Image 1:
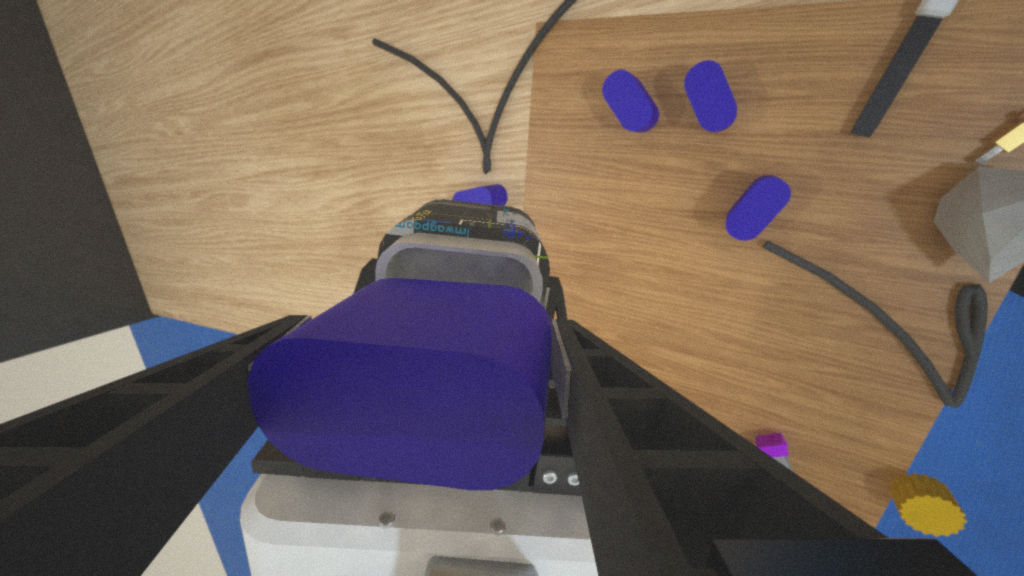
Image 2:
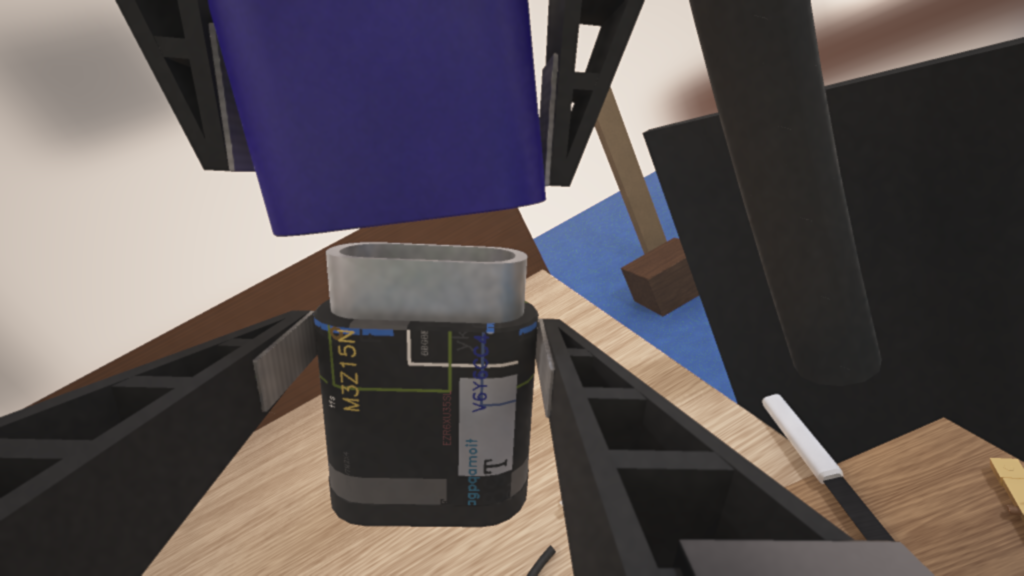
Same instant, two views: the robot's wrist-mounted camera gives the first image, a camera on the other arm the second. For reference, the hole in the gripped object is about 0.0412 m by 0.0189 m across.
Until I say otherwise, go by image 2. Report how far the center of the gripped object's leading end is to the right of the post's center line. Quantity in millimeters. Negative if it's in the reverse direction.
-2.3
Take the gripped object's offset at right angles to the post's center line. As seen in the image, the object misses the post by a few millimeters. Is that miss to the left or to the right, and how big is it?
To the left, 2.3 mm
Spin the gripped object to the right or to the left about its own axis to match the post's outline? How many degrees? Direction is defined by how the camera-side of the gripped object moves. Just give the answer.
left, 5°
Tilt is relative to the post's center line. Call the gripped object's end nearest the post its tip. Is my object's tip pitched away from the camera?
No.
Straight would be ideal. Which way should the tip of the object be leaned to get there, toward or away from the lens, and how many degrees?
Away from the lens, 2°
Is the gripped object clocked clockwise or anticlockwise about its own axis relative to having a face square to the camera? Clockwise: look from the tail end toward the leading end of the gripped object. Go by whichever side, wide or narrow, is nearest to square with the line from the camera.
clockwise
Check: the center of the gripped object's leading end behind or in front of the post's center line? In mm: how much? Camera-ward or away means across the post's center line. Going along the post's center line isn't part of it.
in front, 8.5 mm
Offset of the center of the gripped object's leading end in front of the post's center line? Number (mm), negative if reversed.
8.5
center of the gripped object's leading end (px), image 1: (450, 331)
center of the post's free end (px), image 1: (459, 283)
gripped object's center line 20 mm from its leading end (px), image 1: (418, 376)
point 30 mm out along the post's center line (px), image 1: (441, 340)
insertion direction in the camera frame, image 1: [-0.03, -0.33, 0.94]
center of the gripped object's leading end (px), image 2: (416, 216)
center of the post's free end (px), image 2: (429, 251)
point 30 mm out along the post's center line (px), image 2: (428, 89)
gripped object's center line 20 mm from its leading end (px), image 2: (394, 91)
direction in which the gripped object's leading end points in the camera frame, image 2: [0.11, 0.96, 0.27]
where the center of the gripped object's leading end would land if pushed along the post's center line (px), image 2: (417, 260)
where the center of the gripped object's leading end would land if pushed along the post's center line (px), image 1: (454, 317)
